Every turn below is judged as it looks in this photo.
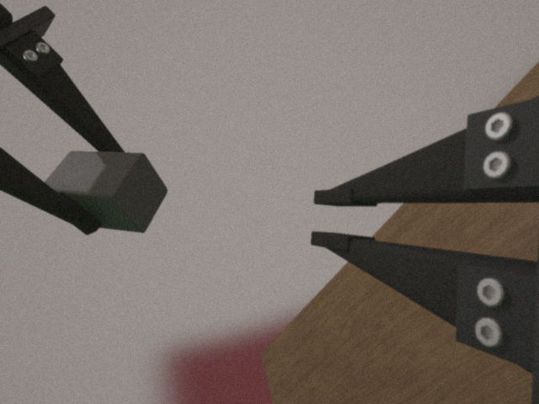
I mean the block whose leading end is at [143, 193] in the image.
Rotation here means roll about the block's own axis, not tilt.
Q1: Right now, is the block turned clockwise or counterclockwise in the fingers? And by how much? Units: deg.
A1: Counterclockwise, 5°
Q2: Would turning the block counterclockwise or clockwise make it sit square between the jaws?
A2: Clockwise
